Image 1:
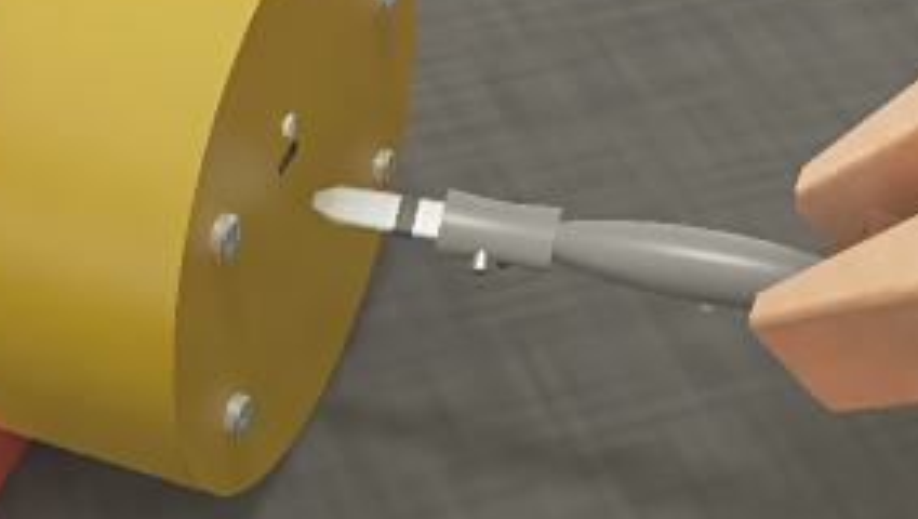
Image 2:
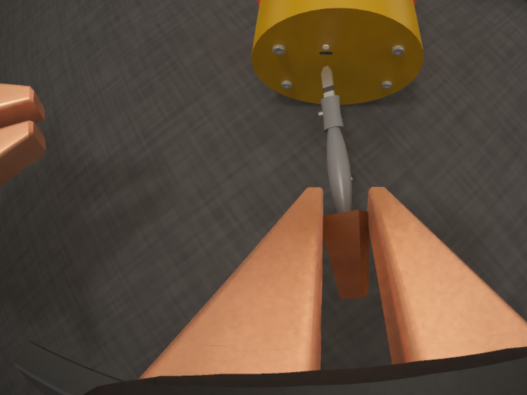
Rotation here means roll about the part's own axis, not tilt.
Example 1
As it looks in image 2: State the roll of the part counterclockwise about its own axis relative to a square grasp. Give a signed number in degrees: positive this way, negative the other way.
25
